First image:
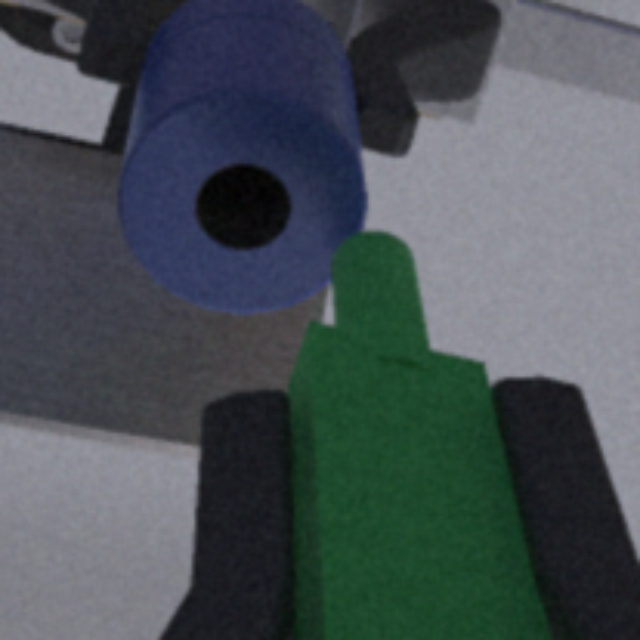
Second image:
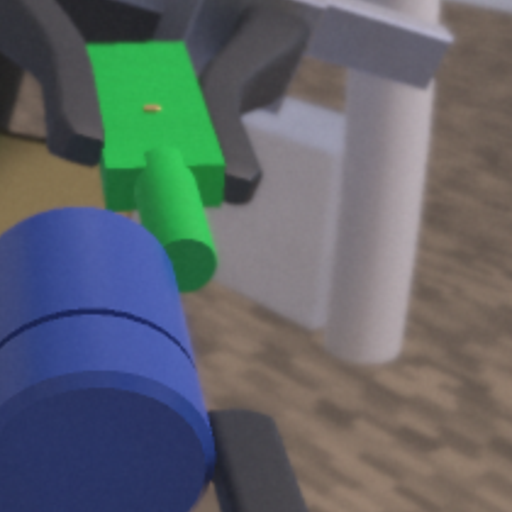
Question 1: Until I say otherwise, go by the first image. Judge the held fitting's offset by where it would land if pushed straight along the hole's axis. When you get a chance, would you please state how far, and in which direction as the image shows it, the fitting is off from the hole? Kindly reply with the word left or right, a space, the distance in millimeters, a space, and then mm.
right 9.1 mm

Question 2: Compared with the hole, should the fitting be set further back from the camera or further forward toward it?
Further forward

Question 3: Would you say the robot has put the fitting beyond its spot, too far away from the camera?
Yes
